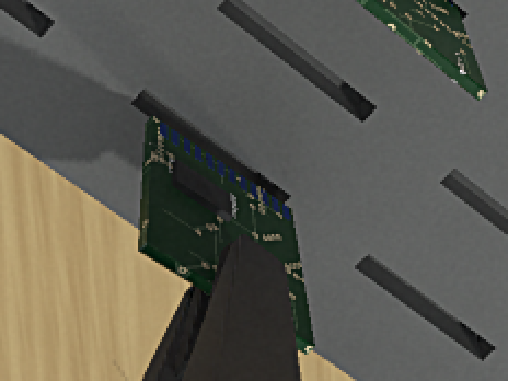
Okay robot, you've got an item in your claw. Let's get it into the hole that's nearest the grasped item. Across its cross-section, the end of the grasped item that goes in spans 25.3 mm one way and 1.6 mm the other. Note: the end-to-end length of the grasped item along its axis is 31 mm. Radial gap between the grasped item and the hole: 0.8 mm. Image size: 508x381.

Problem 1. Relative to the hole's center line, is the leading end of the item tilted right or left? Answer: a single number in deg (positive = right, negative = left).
-6
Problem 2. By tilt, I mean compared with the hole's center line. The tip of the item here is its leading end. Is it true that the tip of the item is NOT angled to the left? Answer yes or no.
no
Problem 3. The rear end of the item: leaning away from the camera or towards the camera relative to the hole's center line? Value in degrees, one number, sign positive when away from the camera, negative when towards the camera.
0
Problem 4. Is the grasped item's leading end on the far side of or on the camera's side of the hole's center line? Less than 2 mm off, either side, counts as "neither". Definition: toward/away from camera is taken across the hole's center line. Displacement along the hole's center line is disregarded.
neither
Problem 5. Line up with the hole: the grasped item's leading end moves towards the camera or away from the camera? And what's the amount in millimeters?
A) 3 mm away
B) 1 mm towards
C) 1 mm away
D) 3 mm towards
B
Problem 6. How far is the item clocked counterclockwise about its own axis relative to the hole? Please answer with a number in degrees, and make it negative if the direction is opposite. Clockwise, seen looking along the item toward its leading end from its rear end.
0
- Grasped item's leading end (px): (220, 166)
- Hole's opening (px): (212, 150)
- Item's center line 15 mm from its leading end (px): (224, 225)
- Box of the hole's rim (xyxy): [130, 87, 291, 210]
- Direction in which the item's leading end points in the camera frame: [-0.17, -0.34, 0.93]
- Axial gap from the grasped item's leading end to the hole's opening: 2 mm
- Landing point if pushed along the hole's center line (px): (221, 159)
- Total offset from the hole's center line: 2 mm
